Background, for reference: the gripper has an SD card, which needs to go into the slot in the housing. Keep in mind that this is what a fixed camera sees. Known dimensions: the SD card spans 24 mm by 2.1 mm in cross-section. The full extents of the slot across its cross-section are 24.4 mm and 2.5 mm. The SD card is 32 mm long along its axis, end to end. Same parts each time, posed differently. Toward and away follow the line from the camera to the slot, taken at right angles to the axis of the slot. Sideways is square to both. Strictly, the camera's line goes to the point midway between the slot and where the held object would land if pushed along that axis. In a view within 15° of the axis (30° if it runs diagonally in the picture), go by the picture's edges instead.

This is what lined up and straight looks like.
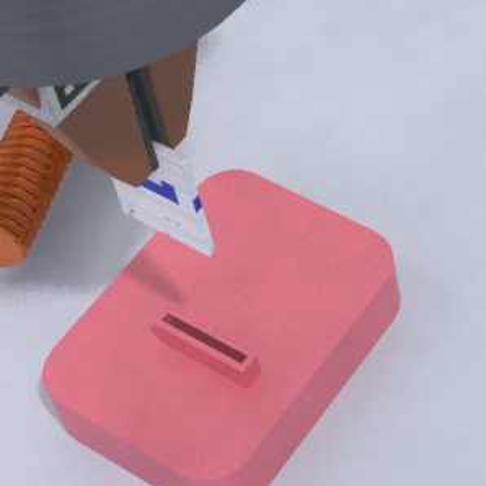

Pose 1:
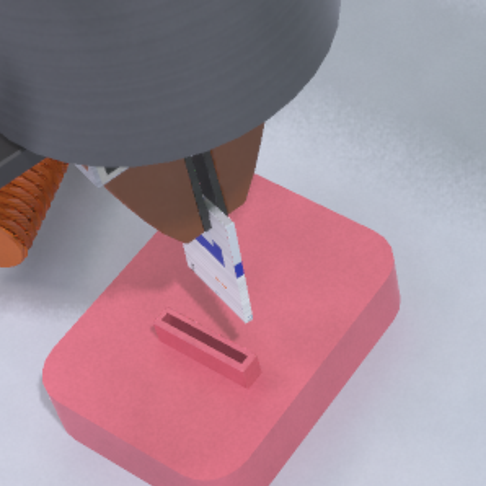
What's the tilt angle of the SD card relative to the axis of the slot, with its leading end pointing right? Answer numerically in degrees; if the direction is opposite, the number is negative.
-3
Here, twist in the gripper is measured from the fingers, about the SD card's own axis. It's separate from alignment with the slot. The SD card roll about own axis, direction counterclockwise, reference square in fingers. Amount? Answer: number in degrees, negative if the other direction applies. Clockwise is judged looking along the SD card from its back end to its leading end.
-2
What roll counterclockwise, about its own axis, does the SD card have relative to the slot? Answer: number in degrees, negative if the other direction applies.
-17
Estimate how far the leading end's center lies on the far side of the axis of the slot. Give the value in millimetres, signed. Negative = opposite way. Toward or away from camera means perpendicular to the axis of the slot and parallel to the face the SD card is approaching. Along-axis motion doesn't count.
+2.3
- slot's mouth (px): [204, 337]
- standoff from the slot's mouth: 11.9 mm

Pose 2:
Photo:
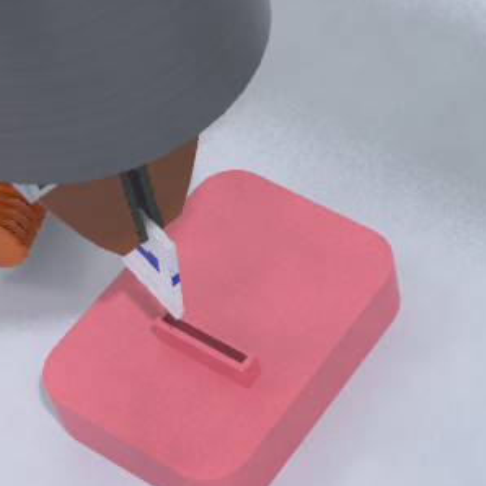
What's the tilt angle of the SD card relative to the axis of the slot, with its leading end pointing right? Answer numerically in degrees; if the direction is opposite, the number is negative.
-5
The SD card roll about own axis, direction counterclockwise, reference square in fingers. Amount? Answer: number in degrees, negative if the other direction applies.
0
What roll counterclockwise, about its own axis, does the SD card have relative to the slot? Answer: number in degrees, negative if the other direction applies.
-14
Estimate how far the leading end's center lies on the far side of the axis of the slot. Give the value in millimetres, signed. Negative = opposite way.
+10.8
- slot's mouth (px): [204, 337]
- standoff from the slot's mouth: 12.8 mm

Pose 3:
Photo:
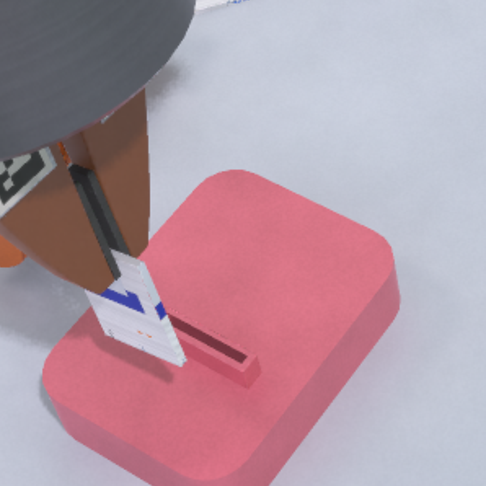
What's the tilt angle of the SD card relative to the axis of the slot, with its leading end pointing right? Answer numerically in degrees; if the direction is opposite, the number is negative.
+3
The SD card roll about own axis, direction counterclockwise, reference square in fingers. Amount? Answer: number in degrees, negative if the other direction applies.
0
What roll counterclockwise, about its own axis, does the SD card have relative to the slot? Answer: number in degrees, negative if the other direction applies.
0
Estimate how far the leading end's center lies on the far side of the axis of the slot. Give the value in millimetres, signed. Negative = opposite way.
-5.1
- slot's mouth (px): [204, 337]
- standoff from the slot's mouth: 11.5 mm

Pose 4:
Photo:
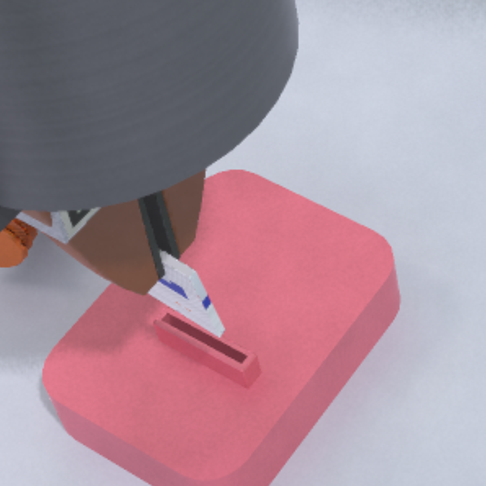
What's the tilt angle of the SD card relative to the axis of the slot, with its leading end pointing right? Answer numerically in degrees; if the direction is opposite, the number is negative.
+4
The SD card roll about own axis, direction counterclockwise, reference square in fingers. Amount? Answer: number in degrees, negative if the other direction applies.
-1
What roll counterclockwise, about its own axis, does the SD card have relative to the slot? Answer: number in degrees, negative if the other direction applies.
-1
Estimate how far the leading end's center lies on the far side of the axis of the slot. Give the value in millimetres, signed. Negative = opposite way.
-8.2
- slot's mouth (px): [204, 337]
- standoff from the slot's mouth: 25.5 mm

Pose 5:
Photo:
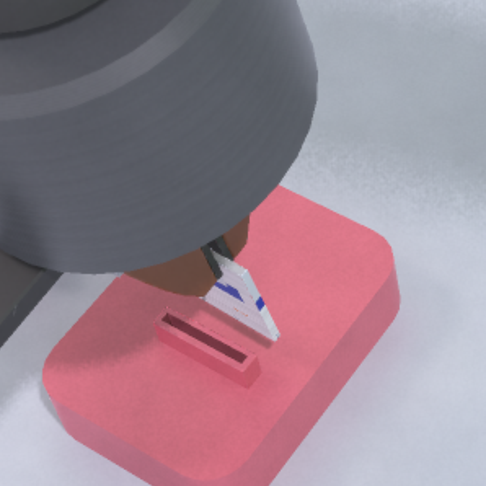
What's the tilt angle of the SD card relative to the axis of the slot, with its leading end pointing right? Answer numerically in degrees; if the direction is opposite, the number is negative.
+6
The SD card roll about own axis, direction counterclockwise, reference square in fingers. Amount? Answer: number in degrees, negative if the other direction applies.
0
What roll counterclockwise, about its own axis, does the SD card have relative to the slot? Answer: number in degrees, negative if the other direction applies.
-2
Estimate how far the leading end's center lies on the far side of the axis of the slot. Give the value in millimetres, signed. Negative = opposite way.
+1.7
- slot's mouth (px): [204, 337]
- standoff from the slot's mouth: 1.6 mm

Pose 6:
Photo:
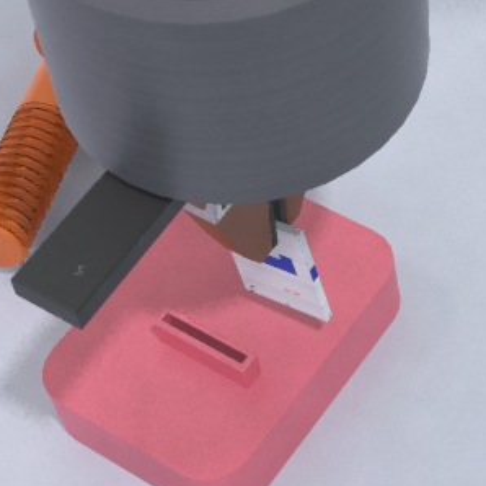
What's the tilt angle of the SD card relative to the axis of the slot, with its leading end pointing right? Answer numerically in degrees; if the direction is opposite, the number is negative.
+4
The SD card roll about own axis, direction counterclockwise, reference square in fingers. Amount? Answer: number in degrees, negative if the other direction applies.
0
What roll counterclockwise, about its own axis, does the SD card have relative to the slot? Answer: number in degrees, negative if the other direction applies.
+2
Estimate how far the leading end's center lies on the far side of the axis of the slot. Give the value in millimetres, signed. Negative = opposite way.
+1.7
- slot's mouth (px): [204, 337]
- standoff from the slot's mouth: 1.3 mm

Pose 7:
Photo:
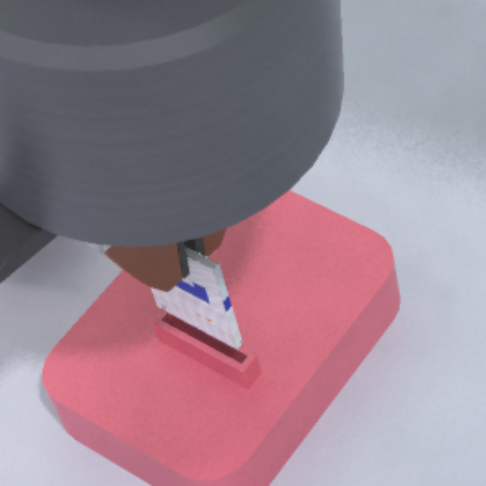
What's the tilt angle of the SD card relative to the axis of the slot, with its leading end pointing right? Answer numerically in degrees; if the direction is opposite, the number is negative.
0
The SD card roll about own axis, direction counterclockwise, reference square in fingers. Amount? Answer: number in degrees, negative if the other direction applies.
+8
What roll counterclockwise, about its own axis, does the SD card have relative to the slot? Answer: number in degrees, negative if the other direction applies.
0
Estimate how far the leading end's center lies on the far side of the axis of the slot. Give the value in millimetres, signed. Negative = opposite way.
0.0
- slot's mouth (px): [204, 337]
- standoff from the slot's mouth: 5.4 mm
